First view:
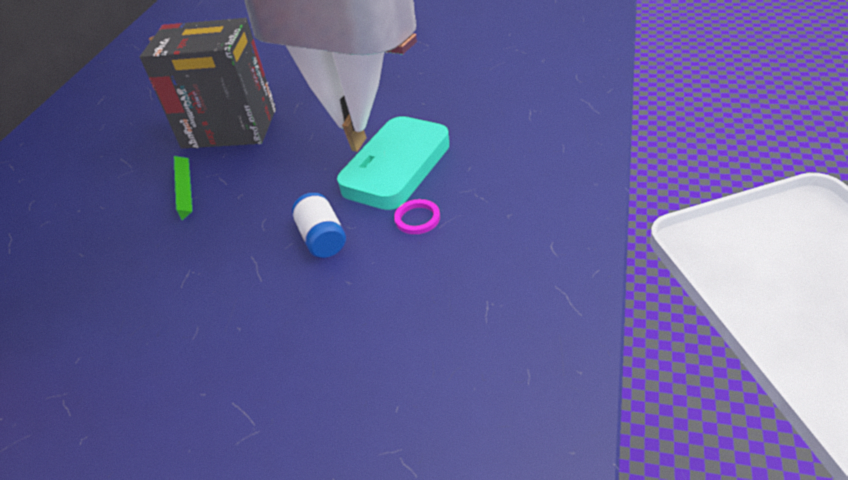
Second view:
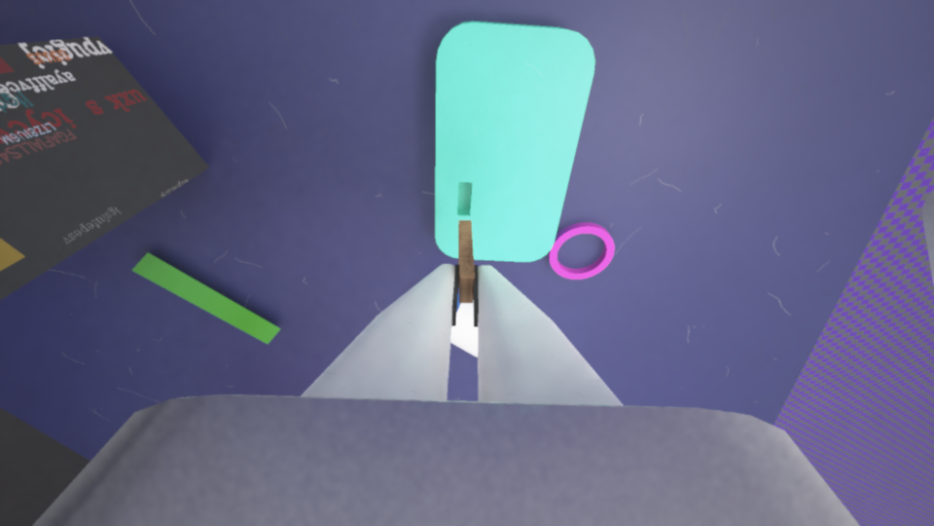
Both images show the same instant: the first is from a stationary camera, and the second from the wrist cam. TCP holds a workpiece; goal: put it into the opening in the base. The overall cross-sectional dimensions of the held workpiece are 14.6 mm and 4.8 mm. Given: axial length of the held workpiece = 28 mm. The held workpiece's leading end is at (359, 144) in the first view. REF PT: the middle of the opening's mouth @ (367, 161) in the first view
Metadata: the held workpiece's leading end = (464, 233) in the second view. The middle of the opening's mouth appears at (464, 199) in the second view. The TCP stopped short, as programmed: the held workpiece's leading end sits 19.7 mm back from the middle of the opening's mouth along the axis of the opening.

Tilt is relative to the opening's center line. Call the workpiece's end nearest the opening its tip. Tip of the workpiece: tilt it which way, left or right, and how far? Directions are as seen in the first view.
5.4° to the left
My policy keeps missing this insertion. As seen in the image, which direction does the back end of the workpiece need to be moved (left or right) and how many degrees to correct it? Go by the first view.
Right, 5.4 degrees
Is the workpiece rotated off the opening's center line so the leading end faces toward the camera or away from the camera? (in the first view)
Away
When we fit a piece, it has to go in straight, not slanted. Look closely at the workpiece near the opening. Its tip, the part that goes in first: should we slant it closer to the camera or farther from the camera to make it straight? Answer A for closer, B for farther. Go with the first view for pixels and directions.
A
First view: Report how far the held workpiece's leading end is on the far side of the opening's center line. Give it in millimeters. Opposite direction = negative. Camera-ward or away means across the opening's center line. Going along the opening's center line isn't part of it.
-4.0
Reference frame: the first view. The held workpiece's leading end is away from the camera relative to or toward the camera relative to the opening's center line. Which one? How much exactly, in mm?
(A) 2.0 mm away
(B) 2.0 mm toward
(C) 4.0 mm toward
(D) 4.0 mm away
C
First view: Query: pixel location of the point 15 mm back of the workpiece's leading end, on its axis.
(354, 130)
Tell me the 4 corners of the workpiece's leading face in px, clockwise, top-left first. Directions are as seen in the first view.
(361, 137), (365, 138), (357, 151), (352, 150)
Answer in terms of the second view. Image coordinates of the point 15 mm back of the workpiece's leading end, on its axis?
(465, 262)
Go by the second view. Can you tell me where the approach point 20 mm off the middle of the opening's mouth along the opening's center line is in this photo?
(464, 222)
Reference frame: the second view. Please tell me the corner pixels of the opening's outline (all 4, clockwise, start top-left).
(458, 181), (472, 182), (470, 216), (457, 215)
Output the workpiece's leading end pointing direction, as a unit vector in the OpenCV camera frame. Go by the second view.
[-0.03, -0.74, 0.68]
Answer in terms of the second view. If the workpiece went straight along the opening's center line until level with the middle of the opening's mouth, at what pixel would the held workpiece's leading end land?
(465, 209)
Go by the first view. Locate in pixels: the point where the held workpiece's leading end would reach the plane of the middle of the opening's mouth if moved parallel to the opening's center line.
(364, 165)
